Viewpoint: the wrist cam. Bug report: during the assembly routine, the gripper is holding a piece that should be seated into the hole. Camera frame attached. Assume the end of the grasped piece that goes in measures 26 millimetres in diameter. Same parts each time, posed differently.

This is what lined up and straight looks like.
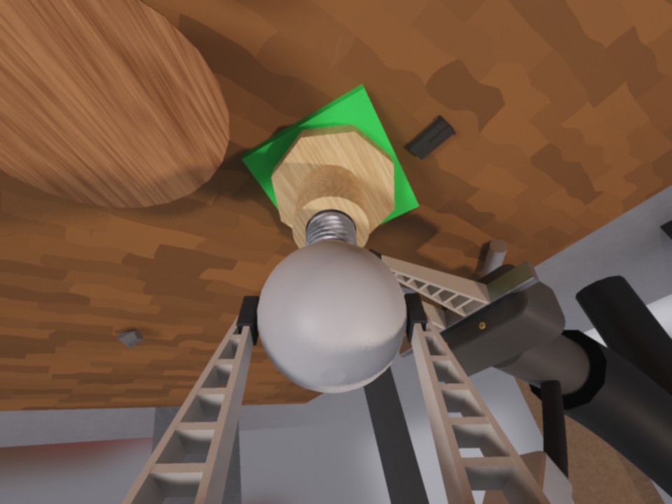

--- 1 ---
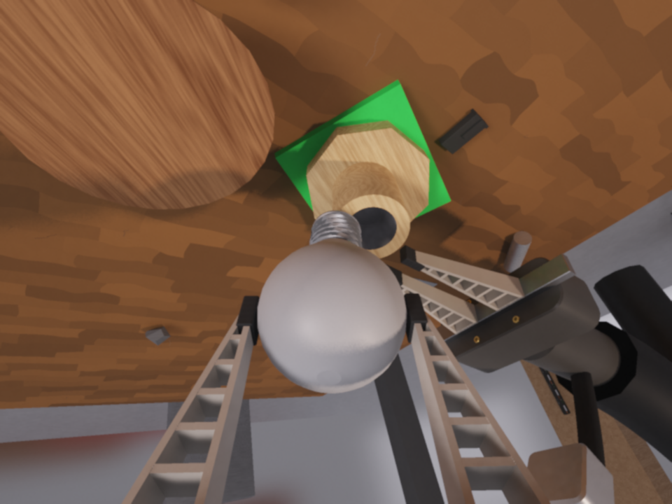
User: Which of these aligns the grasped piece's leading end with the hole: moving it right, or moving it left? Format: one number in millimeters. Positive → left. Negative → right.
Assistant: -18
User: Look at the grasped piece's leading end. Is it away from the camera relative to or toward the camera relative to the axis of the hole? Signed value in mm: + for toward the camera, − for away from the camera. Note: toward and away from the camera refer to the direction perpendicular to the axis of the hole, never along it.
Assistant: 3
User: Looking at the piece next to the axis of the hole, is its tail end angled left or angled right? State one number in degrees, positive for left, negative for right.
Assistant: 3
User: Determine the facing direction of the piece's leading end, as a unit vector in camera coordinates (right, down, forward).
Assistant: [0.03, -0.59, 0.80]
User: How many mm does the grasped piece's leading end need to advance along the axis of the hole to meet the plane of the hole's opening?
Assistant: 2 mm

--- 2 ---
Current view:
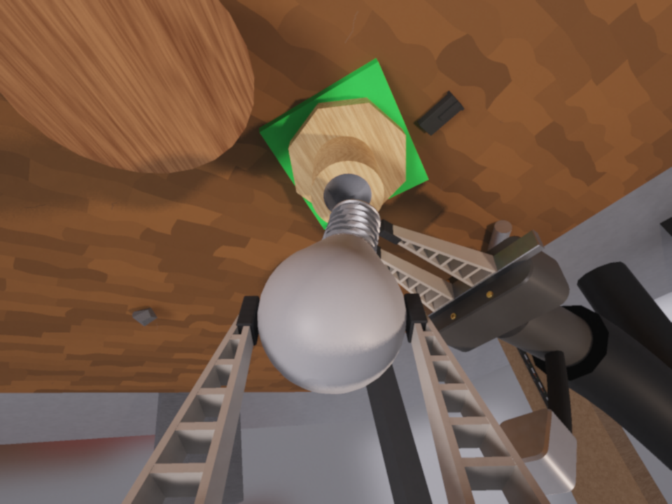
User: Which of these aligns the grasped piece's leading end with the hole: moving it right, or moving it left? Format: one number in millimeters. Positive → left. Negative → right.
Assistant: 3
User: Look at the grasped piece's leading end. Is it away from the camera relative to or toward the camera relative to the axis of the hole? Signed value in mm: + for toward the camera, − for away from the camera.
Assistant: -2
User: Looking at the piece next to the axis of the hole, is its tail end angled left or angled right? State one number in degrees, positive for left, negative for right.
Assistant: 13
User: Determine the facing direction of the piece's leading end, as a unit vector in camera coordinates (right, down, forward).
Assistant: [0.19, -0.70, 0.69]
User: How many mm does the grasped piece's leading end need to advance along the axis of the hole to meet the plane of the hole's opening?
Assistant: 22 mm

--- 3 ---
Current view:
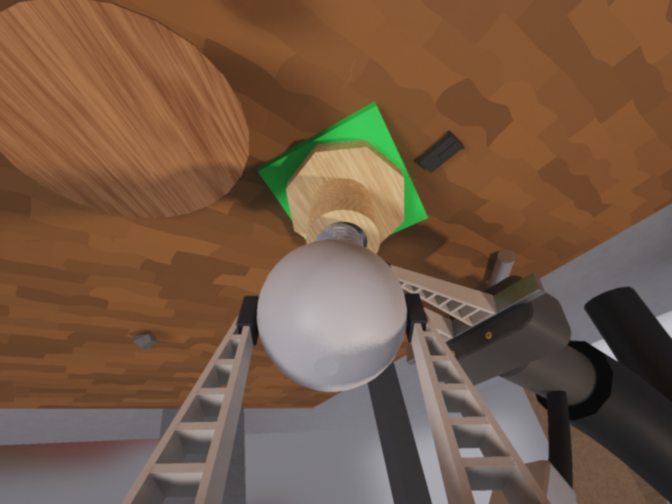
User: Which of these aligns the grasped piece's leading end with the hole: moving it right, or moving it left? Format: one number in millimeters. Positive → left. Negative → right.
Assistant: -2
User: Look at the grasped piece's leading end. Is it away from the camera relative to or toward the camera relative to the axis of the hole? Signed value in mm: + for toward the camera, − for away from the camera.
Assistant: 2
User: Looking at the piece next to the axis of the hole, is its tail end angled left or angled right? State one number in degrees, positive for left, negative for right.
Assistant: 3
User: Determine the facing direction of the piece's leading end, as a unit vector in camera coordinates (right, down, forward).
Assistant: [0.06, -0.46, 0.89]
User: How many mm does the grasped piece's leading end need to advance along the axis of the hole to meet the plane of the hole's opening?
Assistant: 5 mm

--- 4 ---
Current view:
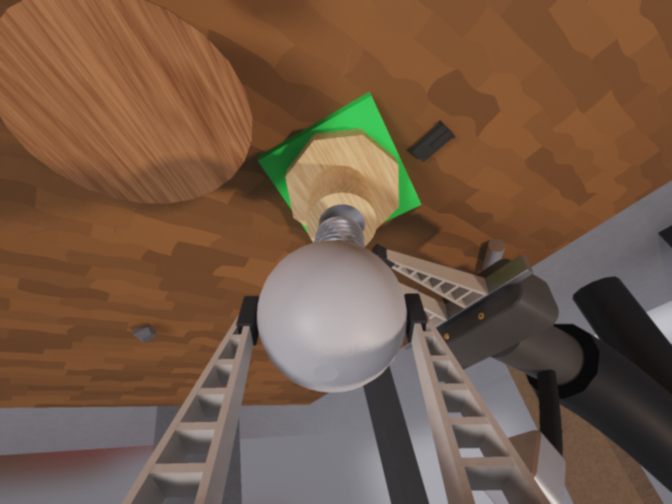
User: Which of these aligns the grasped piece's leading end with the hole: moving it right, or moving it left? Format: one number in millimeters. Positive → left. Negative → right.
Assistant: -1
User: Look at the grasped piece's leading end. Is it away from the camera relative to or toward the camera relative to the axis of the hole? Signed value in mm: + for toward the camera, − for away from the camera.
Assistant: 4
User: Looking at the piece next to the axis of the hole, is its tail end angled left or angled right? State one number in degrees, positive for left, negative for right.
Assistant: 4
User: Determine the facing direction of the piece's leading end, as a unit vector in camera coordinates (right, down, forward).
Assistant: [0.06, -0.53, 0.84]
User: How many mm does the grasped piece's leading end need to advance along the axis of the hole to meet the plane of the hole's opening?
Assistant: 19 mm

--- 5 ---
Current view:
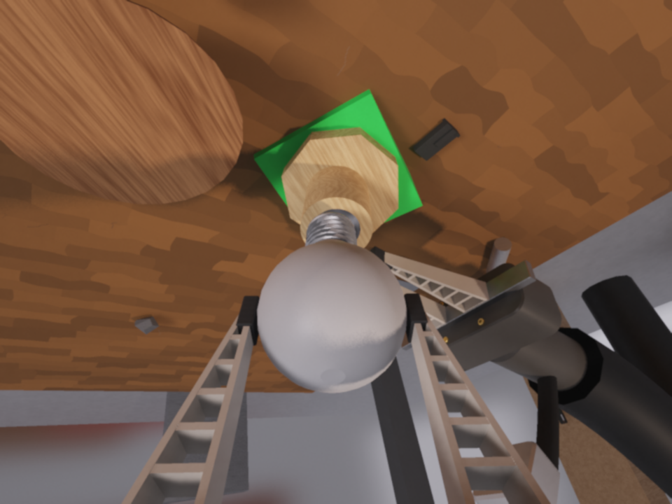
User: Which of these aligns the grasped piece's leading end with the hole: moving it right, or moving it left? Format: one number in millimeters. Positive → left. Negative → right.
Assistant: -3
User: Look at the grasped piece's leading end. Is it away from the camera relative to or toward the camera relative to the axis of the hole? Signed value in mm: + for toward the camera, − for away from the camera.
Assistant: 6
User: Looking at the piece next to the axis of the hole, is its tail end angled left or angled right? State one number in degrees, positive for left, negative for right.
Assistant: -2
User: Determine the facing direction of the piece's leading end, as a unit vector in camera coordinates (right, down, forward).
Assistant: [-0.02, -0.57, 0.82]
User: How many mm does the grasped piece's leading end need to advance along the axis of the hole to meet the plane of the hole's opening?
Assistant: 12 mm

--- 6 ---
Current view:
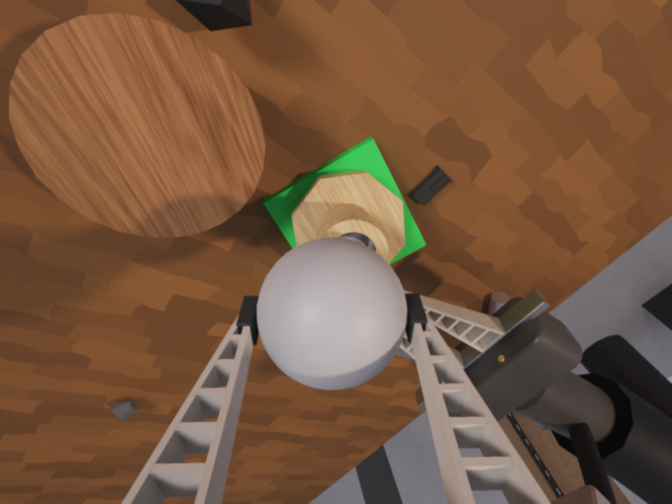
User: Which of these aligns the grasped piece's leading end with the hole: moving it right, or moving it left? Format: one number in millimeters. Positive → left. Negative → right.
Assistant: -4
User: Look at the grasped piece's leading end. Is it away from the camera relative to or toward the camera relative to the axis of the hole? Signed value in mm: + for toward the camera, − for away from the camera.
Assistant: 2
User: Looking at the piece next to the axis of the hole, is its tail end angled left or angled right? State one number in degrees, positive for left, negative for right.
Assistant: 10
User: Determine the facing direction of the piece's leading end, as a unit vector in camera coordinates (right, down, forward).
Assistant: [0.12, -0.33, 0.94]
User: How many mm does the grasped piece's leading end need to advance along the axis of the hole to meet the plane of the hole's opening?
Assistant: 7 mm

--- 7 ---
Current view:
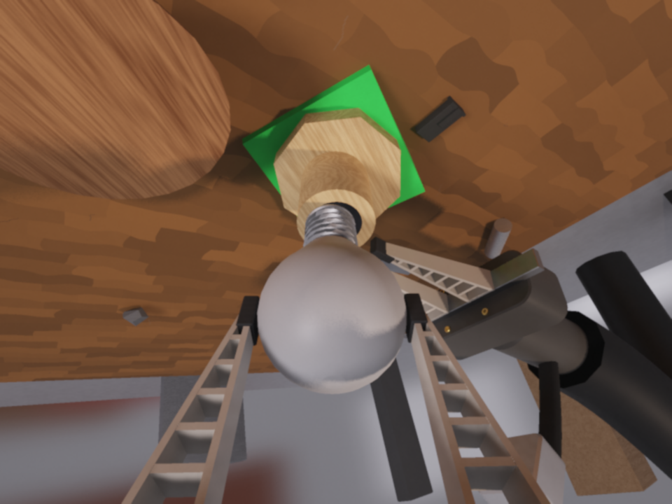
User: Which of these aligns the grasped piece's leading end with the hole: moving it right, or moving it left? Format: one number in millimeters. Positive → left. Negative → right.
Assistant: -3
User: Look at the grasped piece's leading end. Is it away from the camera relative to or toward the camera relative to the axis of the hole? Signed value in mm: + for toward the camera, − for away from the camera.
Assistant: 0
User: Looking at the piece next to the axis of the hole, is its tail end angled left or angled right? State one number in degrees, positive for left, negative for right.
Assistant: 0
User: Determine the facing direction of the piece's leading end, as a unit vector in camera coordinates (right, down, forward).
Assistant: [-0.02, -0.65, 0.76]
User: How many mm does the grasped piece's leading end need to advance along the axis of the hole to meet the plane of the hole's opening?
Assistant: 1 mm
